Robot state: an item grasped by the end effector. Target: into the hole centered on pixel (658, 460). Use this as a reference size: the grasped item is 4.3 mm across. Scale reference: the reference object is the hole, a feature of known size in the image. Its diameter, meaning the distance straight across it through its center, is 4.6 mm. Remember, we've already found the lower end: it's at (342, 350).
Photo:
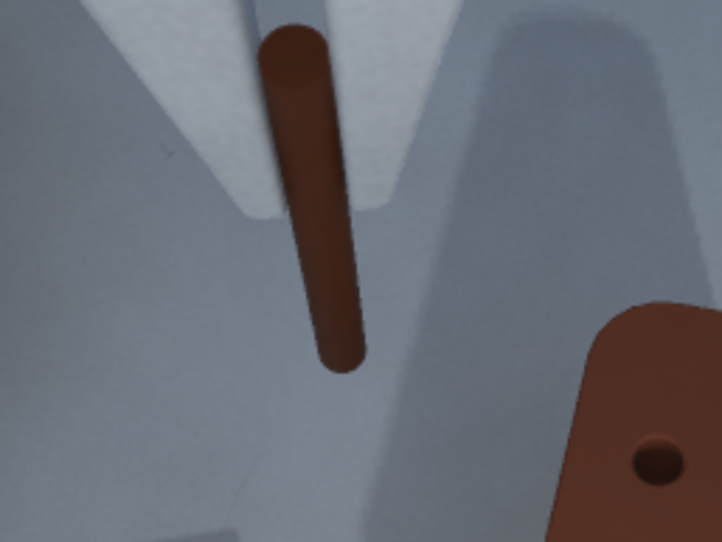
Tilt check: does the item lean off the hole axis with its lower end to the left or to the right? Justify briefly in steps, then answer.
Lower end at (342, 350)
30 mm back along its center line: (317, 199)
If it were straight, that would be at (302, 154)
The difference has a component of 17.0 px to the right
At about 14.24 px/mm, that's 17.0 / 14.24 = 1.2 mm
Its top leans asin(1.2 / 30) = 2° that way, so its lower end points to the left
=> Left

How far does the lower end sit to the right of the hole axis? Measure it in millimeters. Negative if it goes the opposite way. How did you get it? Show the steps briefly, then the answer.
Lower end at (342, 350), hole at (658, 460)
Gap along the axis ≈ 11.1 mm
Pushed straight in, it lands at (353, 404)
Its miss has a component of 305.3 px to the left
Scale that way ≈ 10.8 px/mm
Offset = 305.3 / 10.8 = 28.3 mm
=> -28.3

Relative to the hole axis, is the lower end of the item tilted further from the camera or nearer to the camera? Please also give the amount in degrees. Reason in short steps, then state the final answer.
Lower end at (342, 350)
30 mm back along its center line: (317, 199)
If it were straight, that would be at (302, 154)
The difference has a component of 43.3 px nearer to the camera
At about 12.24 px/mm, that's 43.3 / 12.24 = 3.5 mm
Its top leans asin(3.5 / 30) = 7° that way, so its lower end points further from the camera
=> 7° further

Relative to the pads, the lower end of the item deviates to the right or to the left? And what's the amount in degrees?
1° left

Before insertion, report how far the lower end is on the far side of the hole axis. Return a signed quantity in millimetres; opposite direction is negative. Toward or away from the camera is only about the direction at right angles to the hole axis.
5.7

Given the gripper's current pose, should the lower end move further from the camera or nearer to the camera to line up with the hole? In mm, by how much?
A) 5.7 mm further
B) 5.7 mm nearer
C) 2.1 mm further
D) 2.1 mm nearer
B
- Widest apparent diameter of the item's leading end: 48 px
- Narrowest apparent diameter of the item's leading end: 45 px
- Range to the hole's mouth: 14.7 cm
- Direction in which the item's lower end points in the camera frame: [0.03, 0.26, 0.97]
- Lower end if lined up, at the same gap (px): (670, 409)
